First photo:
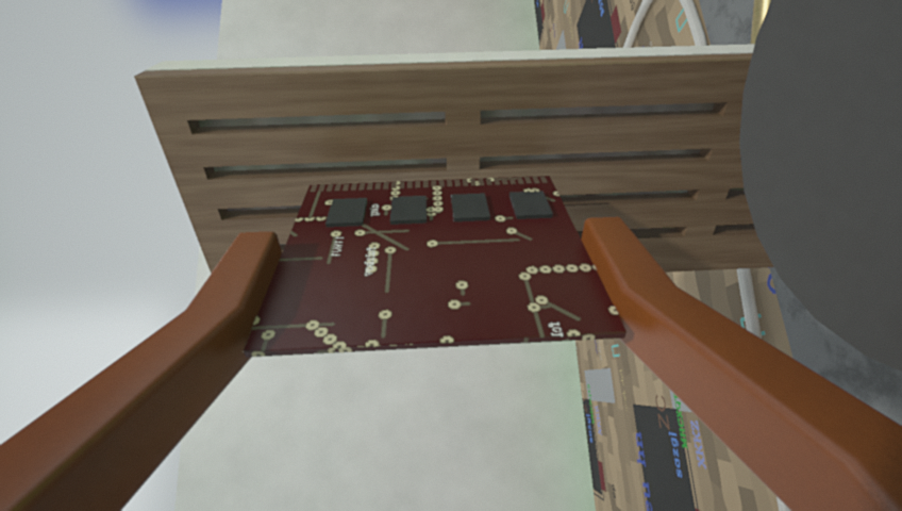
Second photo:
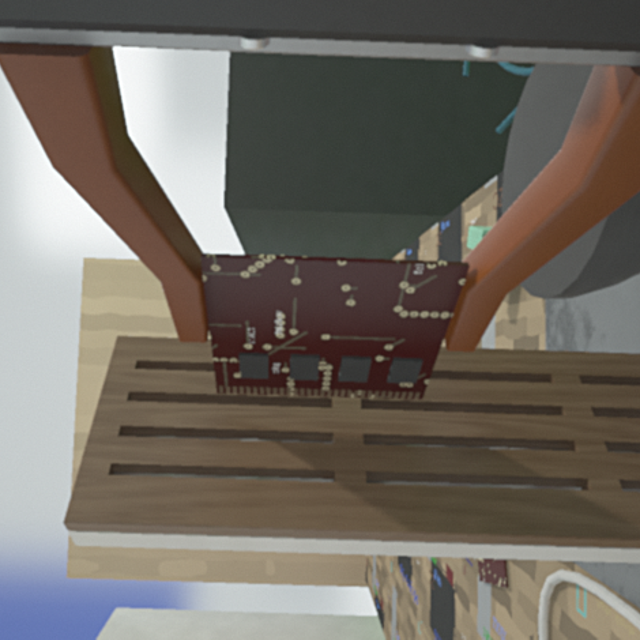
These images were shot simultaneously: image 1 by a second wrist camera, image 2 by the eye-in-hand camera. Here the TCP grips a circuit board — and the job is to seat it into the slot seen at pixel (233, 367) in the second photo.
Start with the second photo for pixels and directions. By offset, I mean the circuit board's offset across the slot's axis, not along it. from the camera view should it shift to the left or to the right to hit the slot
to the left
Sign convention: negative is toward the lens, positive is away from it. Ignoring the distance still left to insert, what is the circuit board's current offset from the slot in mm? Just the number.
-14.8
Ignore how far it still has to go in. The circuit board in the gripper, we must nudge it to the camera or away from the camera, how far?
Away from the camera, 14.8 mm.
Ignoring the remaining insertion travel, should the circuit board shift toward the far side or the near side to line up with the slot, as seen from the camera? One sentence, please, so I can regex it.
It should shift toward the far side.
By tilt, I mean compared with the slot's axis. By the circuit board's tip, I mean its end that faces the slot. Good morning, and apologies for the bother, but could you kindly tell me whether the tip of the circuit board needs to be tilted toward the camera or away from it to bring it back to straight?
Toward
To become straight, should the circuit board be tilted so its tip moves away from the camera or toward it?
It should be tilted so its tip moves toward the camera.
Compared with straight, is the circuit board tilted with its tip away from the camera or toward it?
It's tilted with its tip away from the camera.
